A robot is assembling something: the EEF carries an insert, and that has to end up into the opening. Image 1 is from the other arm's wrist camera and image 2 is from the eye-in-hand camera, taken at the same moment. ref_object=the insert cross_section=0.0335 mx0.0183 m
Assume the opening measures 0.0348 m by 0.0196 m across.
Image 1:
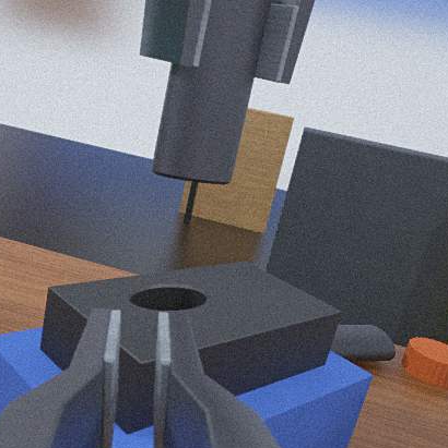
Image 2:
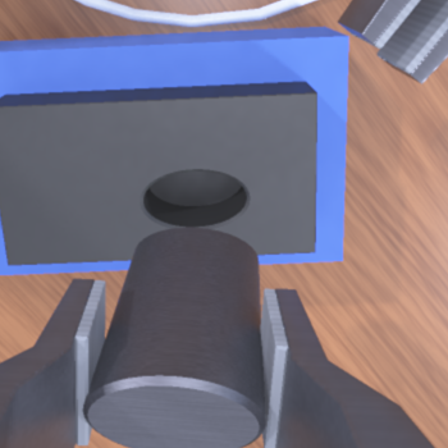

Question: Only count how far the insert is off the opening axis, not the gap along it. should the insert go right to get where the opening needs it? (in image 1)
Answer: yes
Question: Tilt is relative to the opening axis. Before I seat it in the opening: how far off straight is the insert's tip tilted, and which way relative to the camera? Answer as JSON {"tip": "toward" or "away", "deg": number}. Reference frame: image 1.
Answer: {"tip": "toward", "deg": 5.4}
